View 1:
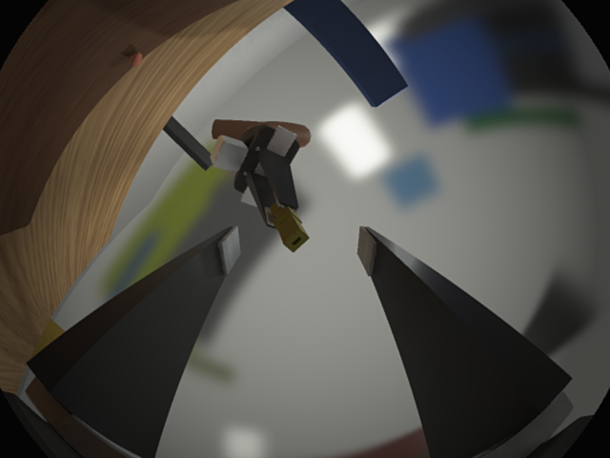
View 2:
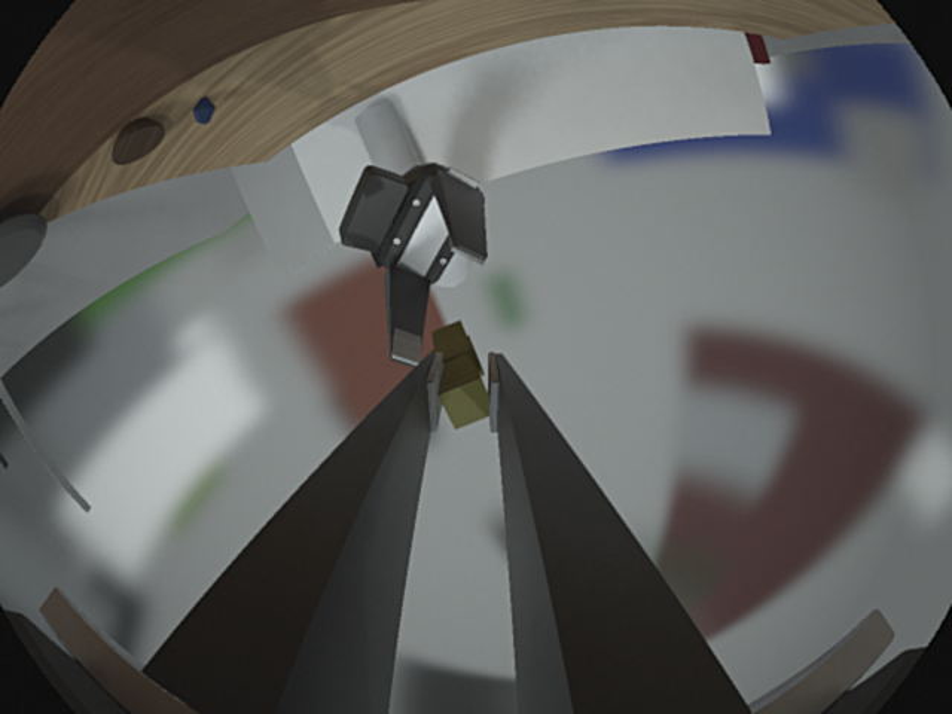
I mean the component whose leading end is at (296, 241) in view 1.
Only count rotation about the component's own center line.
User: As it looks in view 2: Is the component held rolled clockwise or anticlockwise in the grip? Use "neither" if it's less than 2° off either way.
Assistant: Anticlockwise
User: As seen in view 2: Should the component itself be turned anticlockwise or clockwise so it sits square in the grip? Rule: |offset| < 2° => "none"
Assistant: Clockwise
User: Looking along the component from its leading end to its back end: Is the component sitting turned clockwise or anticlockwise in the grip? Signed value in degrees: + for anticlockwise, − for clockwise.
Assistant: -20
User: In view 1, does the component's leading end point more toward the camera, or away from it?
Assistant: Toward
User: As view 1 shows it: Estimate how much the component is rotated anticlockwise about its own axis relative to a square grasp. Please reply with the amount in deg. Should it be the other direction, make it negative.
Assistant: -20
